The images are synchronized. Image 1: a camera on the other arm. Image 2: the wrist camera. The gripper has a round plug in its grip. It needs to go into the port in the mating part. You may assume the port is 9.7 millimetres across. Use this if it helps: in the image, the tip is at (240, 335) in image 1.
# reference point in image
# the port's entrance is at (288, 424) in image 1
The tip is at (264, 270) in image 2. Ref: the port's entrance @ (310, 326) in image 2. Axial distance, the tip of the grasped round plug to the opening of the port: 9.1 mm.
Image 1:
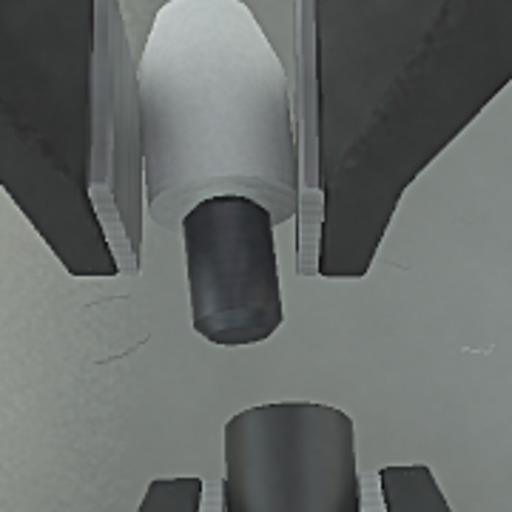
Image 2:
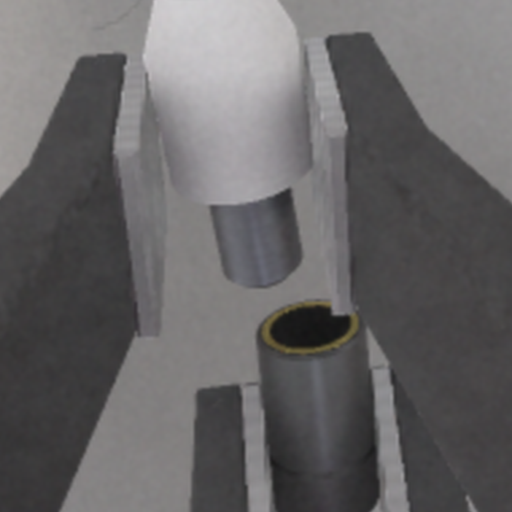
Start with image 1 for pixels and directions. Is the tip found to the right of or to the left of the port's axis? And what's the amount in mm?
Left, 4.6 mm

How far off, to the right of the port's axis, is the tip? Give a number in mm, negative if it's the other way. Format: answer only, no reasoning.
-4.6

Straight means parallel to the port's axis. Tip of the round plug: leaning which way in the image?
Right

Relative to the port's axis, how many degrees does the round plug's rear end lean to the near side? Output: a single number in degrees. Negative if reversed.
+8

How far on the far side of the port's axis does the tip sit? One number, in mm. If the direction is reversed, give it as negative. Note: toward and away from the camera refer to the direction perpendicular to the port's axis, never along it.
-2.3

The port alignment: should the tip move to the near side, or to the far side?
Far side
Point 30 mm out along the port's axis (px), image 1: (276, 170)
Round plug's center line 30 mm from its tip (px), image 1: (209, 68)
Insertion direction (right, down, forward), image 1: [0.09, 0.95, -0.31]
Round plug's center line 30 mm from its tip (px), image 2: (217, 29)
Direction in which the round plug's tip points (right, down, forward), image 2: [0.12, 0.92, 0.38]
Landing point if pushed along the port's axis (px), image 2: (272, 342)
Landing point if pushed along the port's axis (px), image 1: (242, 418)

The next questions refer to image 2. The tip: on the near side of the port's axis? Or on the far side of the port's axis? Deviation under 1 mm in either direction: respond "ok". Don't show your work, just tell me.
Near side
